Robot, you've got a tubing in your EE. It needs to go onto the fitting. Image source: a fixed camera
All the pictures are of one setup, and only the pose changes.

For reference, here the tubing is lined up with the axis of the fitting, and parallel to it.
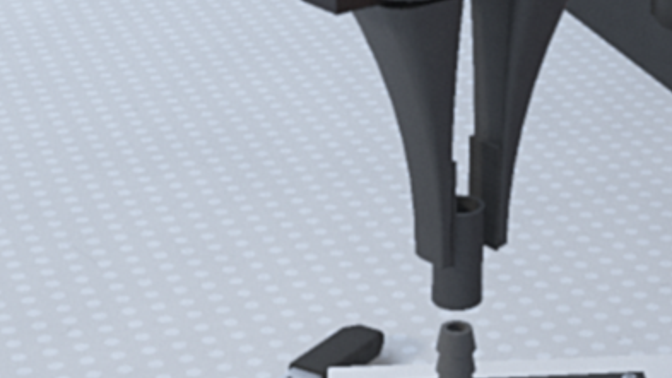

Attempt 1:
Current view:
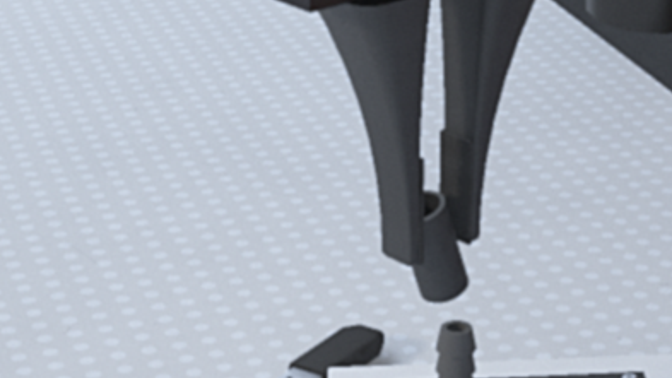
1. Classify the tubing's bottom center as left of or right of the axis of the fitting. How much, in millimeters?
left, 3.5 mm

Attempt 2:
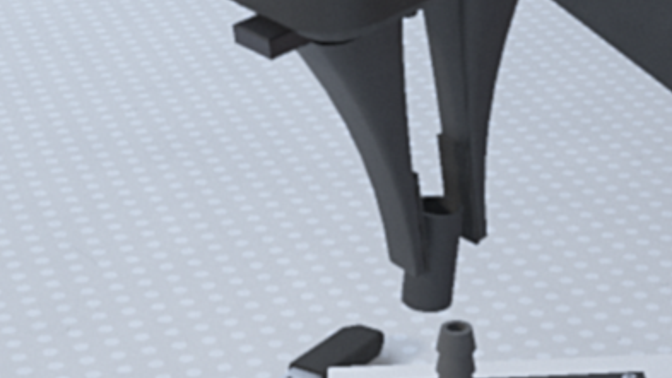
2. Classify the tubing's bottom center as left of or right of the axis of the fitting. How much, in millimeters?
left, 8.7 mm

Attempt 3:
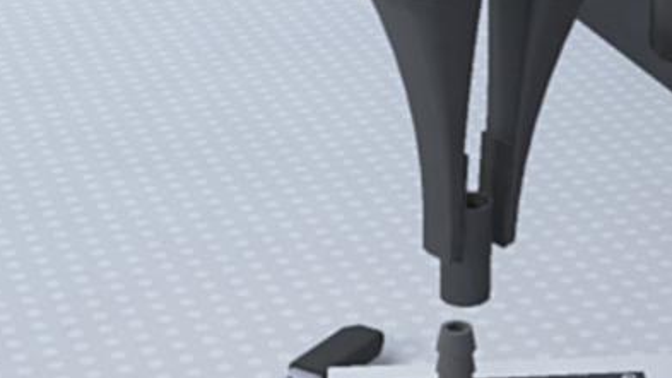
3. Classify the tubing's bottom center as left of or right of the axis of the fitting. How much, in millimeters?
right, 2.4 mm

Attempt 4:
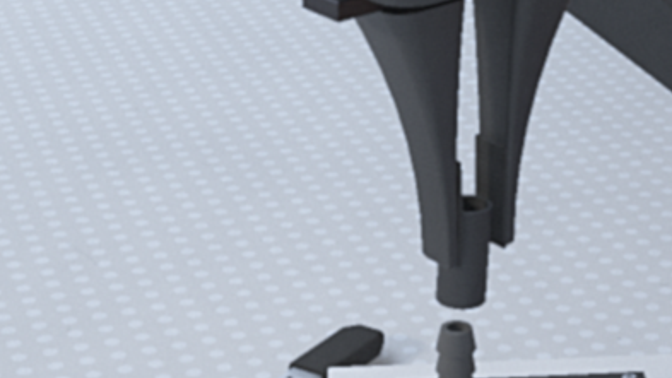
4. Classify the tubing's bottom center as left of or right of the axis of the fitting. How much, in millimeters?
right, 1.1 mm

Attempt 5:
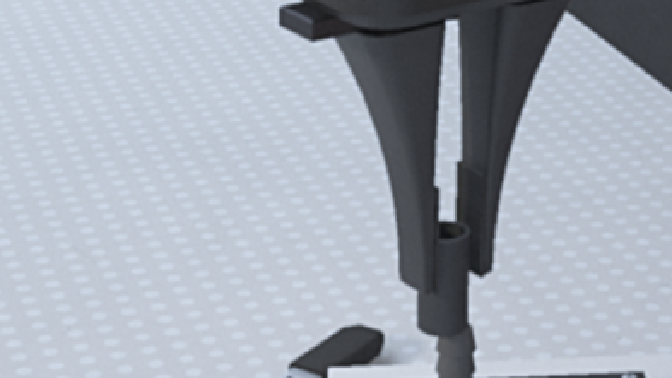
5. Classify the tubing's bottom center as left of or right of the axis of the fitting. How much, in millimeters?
left, 4.1 mm

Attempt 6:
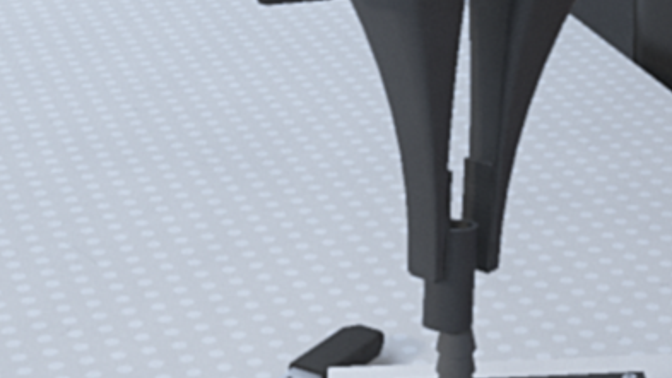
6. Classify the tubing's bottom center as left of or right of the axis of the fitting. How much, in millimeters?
left, 2.6 mm
